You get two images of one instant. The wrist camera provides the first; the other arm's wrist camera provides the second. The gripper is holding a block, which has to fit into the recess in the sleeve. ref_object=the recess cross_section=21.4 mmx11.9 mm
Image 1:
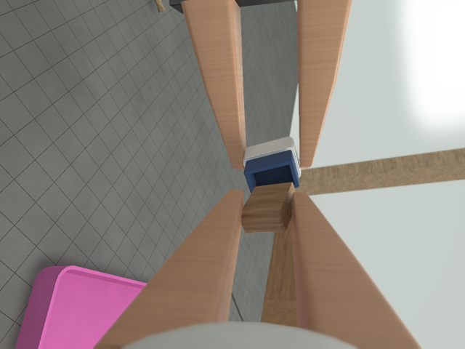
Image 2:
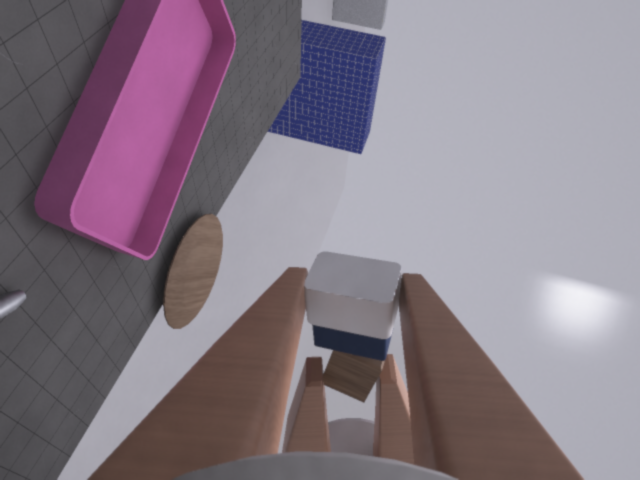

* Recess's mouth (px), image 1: (271, 179)
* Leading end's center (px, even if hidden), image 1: (276, 192)
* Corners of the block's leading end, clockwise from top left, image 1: (257, 187), (291, 183), (296, 197), (262, 200)
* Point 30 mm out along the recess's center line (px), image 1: (270, 211)
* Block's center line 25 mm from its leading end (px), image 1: (261, 223)
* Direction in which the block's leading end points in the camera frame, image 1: [0.37, -0.49, 0.79]
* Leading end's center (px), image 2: (361, 349)
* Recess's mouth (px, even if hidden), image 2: (354, 336)
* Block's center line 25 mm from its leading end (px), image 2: (345, 383)
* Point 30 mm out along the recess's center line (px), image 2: (355, 386)
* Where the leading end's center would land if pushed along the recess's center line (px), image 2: (361, 332)
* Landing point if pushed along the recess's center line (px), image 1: (276, 183)
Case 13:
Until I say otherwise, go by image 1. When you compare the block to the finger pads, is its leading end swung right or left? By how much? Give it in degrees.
Right, 15°
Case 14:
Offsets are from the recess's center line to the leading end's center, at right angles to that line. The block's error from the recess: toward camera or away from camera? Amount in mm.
Away from camera, 2.0 mm.
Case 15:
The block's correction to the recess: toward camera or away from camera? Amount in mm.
Toward camera, 2.0 mm.
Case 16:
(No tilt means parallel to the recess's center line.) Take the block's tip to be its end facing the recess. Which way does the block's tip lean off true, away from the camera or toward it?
Toward
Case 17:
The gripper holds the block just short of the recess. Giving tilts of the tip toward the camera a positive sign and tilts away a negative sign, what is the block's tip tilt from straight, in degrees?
+4°
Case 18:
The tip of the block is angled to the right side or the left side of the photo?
It is angled to the right side.
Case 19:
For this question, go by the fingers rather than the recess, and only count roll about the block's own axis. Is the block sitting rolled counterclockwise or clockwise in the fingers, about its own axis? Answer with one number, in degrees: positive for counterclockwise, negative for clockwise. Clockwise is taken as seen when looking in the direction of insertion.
20
